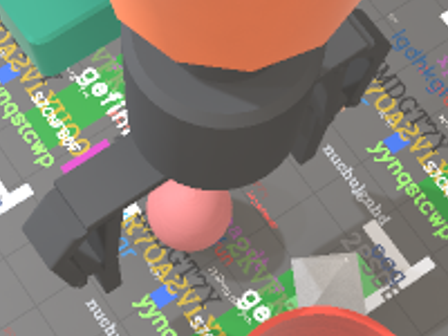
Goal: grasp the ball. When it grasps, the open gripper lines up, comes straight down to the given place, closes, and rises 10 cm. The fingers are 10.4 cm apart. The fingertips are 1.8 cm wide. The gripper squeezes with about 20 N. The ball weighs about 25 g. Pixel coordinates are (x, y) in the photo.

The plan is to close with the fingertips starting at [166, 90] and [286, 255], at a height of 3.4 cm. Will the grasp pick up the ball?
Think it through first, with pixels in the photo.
Way in: clear.
The fingers overlap it by 0.3 cm from their tips.
They meet a corner or a slope.
That's too steep for friction to hold.
Answer: No
